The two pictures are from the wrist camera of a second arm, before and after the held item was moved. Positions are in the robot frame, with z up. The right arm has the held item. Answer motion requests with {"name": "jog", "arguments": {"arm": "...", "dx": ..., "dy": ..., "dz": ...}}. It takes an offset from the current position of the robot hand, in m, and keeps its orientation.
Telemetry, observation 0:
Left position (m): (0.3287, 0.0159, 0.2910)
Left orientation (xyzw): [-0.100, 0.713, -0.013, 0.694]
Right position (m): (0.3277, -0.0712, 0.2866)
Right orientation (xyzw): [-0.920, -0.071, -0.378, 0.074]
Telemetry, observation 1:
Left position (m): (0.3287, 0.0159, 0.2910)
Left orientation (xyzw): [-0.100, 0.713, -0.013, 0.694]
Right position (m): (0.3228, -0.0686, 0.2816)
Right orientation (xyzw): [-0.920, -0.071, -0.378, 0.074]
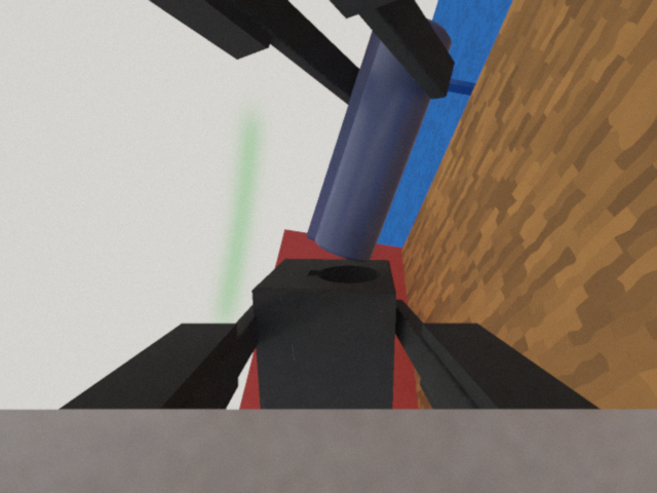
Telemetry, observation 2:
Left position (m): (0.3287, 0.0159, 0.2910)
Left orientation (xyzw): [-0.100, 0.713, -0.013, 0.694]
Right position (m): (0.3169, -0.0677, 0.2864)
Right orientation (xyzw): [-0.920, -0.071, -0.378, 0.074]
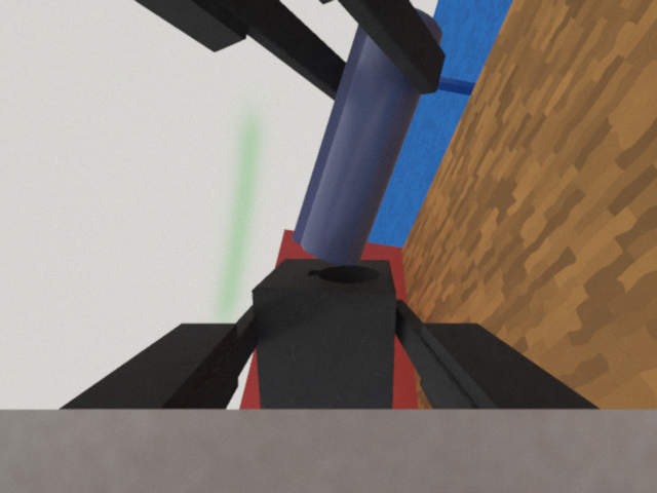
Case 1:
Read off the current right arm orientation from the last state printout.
[-0.920, -0.071, -0.378, 0.074]
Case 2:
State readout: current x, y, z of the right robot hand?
(0.3169, -0.0677, 0.2864)
